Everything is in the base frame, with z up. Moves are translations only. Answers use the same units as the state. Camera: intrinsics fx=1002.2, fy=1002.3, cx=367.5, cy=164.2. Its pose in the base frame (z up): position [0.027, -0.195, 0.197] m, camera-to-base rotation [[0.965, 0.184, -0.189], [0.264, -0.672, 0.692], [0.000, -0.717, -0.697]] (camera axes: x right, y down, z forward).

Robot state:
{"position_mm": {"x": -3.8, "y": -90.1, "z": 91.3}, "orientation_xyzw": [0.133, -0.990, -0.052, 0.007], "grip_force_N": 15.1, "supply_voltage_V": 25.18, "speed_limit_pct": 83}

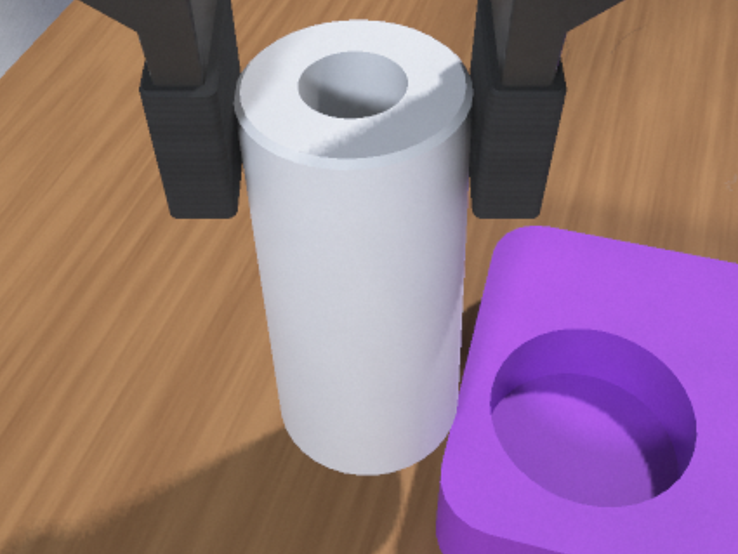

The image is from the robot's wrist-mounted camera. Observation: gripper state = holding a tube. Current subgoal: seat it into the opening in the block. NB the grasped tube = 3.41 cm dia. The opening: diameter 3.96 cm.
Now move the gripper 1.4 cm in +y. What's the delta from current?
{"x": 0.0, "y": 14.0, "z": 0.0}
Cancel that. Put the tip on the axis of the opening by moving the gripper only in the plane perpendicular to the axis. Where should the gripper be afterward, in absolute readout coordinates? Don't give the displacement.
{"x": 38.4, "y": -79.7, "z": 91.3}
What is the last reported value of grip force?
15.1 N
